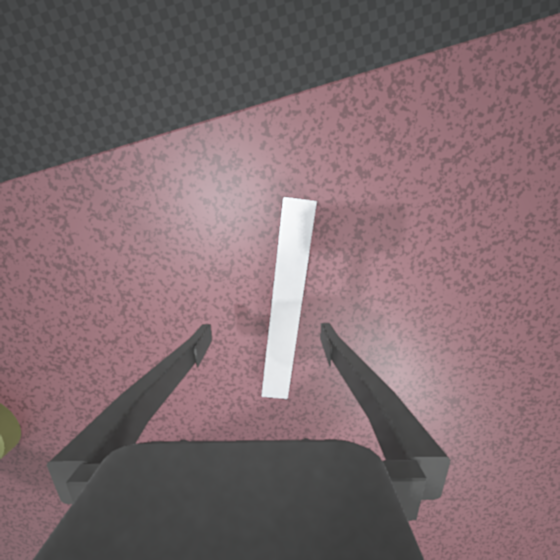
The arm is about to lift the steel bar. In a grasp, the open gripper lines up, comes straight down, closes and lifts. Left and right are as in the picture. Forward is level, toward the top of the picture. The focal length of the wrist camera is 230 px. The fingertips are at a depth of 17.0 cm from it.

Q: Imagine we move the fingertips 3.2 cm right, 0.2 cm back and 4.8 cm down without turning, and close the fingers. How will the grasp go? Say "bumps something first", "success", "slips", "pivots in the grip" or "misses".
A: success

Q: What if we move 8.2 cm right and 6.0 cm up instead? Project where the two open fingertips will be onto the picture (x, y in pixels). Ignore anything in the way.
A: [346, 392] and [509, 390]

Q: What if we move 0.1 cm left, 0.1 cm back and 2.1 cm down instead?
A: [218, 320] and [314, 319]

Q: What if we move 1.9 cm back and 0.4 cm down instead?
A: [215, 352] and [318, 351]
